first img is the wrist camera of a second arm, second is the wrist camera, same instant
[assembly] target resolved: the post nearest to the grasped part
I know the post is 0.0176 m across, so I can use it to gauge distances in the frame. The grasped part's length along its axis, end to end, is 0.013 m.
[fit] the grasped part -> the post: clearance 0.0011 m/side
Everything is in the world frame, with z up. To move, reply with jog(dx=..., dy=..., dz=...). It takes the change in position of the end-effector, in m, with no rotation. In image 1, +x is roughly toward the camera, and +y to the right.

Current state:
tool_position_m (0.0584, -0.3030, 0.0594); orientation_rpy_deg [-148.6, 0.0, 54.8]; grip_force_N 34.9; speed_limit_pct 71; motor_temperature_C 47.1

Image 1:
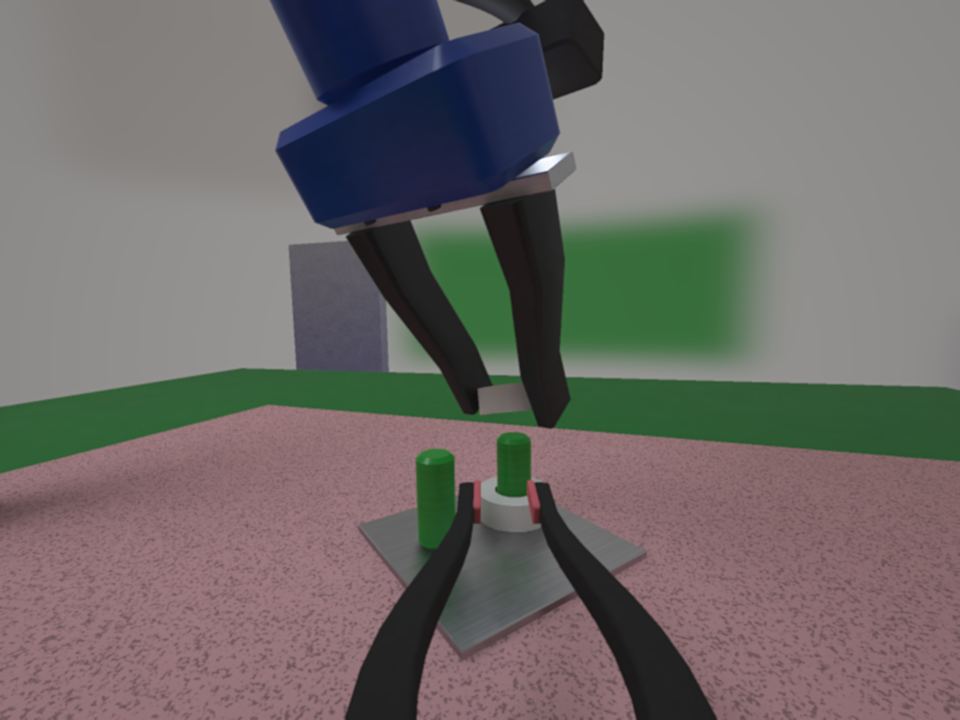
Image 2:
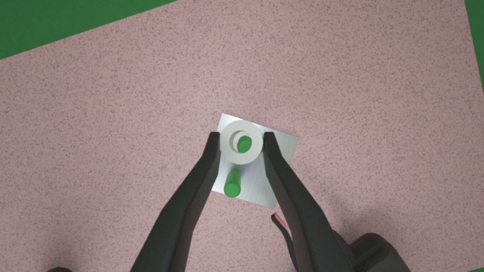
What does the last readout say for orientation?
[-148.6, 0.0, 54.8]
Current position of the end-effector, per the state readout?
(0.0584, -0.3030, 0.0594)
